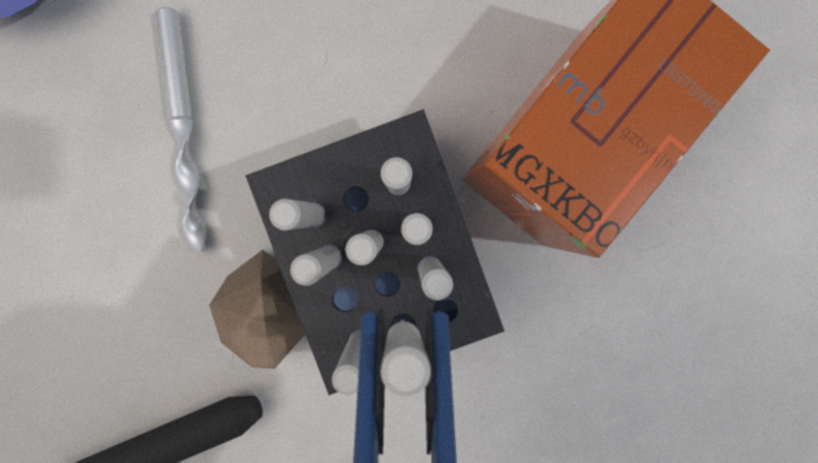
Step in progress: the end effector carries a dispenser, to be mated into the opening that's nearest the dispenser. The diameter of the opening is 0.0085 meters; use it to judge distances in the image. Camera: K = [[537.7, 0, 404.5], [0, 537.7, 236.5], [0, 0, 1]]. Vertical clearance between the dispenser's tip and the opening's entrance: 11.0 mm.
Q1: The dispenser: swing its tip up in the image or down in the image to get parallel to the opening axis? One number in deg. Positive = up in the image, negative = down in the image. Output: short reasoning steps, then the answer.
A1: Tip at (402, 321)
50 mm back along its center line: (404, 343)
If it were straight, that would be at (401, 366)
The difference has a component of 22.7 px up in the image
At about 4.52 px/mm, that's 22.7 / 4.52 = 5.0 mm
Its back end leans asin(5.0 / 50) = 6° that way, so its tip points down in the image
Answer: 6
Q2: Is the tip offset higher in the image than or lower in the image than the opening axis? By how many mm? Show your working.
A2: Tip at (402, 321), opening at (403, 325)
Gap along the axis ≈ 11.0 mm
Pushed straight in, it lands at (402, 315)
Its miss has a component of 11.0 px up in the image
Scale that way ≈ 2.99 px/mm
Offset = 11.0 / 2.99 = 3.7 mm
Answer: Higher, 3.7 mm
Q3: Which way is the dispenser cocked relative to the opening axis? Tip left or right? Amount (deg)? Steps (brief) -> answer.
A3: Tip at (402, 321)
50 mm back along its center line: (404, 343)
If it were straight, that would be at (401, 366)
The difference has a component of 2.5 px right
At about 4.56 px/mm, that's 2.5 / 4.56 = 0.5 mm
Its back end leans asin(0.5 / 50) = 1° that way, so its tip points left
Answer: Left, 1°
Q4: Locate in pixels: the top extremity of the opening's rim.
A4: (403, 313)
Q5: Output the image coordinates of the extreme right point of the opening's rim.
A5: (415, 325)
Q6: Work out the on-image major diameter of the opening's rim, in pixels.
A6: 25 px
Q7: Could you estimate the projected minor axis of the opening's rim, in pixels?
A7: 25 px
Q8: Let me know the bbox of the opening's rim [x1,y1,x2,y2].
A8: [390, 313, 415, 338]
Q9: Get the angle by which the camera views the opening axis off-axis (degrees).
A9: 12°
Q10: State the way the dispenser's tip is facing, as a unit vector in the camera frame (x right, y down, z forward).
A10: [-0.01, 0.06, 1.00]
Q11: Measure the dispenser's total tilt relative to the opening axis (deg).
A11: 6°
